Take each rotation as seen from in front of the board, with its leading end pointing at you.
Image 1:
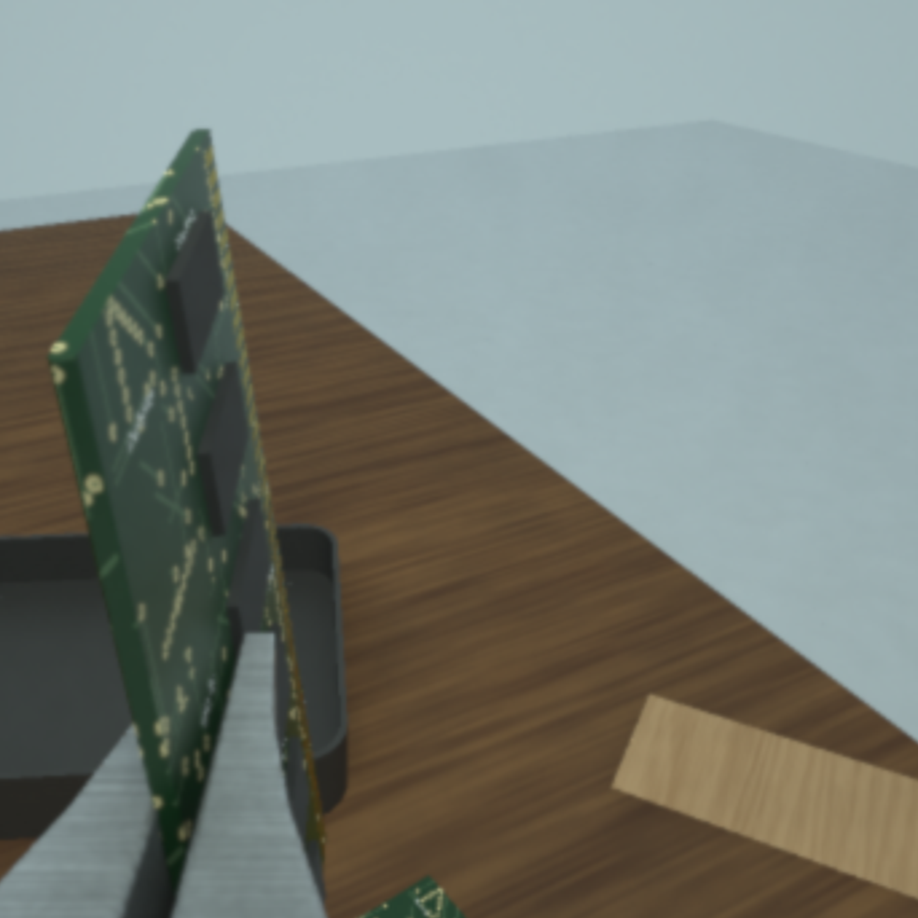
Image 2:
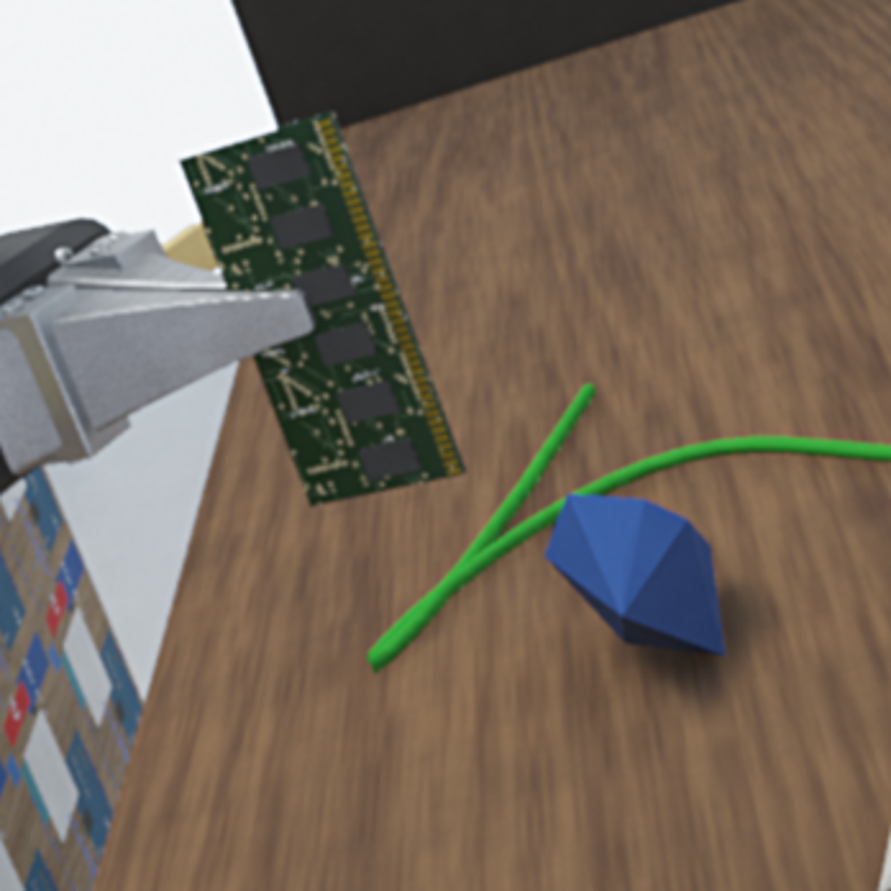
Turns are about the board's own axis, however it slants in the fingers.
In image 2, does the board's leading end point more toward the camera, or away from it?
toward
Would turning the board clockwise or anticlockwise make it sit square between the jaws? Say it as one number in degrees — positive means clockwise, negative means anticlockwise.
-6
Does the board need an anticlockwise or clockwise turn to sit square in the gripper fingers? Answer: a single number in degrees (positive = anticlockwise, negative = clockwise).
6
